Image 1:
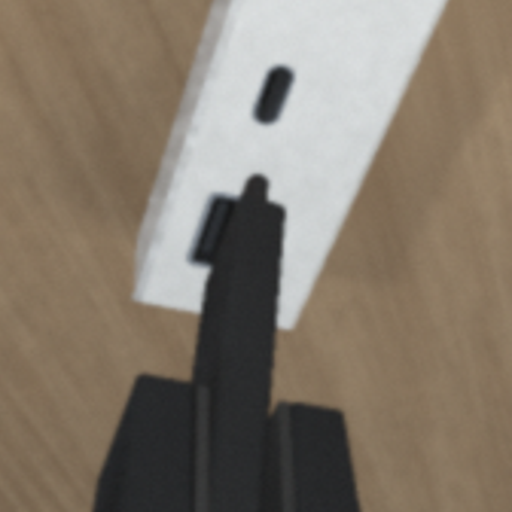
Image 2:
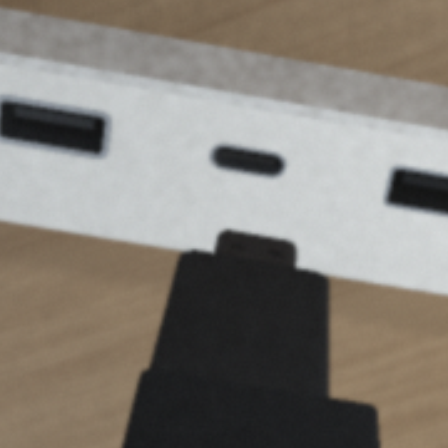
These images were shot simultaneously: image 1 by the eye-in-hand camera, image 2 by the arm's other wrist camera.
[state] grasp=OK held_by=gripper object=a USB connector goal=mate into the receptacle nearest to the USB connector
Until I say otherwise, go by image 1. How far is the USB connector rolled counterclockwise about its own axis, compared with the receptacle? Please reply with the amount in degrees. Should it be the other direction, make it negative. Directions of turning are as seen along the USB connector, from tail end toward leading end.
-1
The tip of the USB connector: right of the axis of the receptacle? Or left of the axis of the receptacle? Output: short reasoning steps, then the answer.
Leading end at (249, 200), receptacle at (273, 95)
Gap along the axis ≈ 22.4 mm
Pushed straight in, it lands at (247, 73)
Its miss has a component of 25.4 px left
Scale that way ≈ 8.31 px/mm
Offset = 25.4 / 8.31 = 3.1 mm
Answer: Left
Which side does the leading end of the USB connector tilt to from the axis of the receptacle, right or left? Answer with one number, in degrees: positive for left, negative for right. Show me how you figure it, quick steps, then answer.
Leading end at (249, 200)
30 mm back along its center line: (224, 418)
If it were straight, that would be at (254, 425)
The difference has a component of 29.2 px left
At about 11.05 px/mm, that's 29.2 / 11.05 = 2.6 mm
Its tail end leans asin(2.6 / 30) = 5° that way, so its leading end points right
Answer: -5
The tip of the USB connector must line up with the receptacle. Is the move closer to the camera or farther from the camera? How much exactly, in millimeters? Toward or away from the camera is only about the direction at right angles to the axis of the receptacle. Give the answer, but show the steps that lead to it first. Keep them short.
Image 1: leading end at (249, 200), receptacle at (273, 95)
Image 2: leading end at (257, 244), receptacle at (248, 161)
Let g be the gap along the axis, d the offset away from image 1's camera, and s the offset to the right in image 1
s ≈ -3.1 mm
In image 1 it looks 11.1 mm out along the axis: 0.62 g + 0.79 d + 0.01 s = 11.1
In image 2 it looks 2.4 mm across the axis (right is positive): -0.95 d + 0.31 s = 2.4
Solving: g = 22.5 mm, d = -3.5 mm
Answer: 3.5 mm farther
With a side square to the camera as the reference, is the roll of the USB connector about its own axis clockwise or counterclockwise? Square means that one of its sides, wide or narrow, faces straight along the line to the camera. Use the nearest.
Clockwise
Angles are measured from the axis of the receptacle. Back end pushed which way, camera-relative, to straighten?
Away from the camera.
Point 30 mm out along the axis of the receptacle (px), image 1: (280, 273)
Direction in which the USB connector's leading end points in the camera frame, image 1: [0.09, -0.68, 0.73]
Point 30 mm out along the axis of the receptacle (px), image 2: (219, 319)
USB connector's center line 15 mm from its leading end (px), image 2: (245, 330)
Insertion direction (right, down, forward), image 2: [0.03, -0.41, 0.91]
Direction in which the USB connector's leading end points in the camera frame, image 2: [0.01, -0.33, 0.95]
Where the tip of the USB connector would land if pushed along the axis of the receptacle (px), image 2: (272, 136)
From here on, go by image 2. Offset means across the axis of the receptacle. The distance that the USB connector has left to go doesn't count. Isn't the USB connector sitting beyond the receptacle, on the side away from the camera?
No
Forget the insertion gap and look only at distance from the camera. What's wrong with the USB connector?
Too close to the camera.
